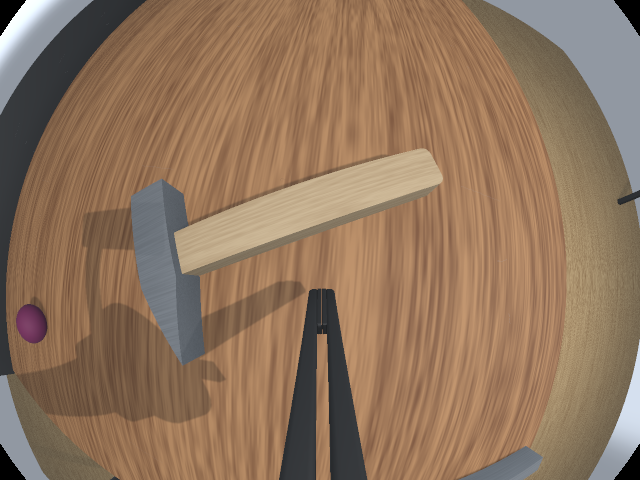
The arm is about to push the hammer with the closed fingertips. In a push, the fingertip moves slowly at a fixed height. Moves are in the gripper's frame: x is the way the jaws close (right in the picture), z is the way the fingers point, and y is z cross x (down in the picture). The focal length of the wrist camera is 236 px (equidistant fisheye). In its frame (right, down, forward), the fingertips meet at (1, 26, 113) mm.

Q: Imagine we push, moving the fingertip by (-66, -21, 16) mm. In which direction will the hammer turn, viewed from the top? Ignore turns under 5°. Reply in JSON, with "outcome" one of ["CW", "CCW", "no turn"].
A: {"outcome": "CCW"}

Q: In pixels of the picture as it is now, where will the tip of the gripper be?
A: (200, 241)

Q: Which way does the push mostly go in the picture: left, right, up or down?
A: left
